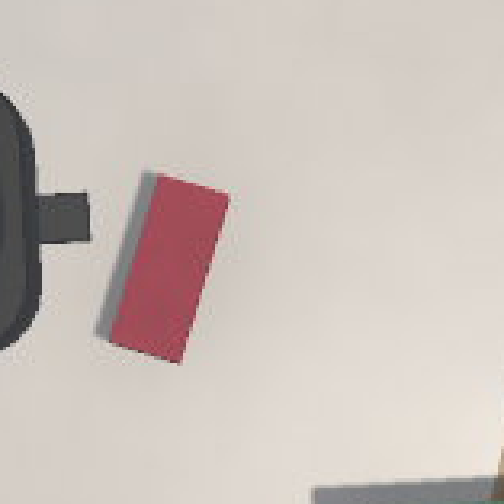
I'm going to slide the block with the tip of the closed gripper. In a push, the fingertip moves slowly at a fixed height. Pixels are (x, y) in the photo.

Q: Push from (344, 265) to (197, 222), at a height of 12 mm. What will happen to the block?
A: It slides, and turns counterclockwise by about 30° (seen from above).
